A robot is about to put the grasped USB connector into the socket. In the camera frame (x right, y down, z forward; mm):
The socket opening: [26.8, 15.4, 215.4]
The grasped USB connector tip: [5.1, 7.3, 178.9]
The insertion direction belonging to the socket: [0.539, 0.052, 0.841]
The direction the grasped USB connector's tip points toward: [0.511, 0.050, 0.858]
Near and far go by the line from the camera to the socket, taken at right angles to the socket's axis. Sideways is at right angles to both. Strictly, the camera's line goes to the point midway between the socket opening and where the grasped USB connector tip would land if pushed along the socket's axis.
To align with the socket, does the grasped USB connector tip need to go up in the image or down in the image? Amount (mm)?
5.9 mm down

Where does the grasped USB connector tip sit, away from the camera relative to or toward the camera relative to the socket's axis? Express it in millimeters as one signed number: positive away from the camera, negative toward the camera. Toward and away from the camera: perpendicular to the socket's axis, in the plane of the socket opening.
-1.5

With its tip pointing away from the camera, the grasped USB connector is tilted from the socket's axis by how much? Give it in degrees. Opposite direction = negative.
2

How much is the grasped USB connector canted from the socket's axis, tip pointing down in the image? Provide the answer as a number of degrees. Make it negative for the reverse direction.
0
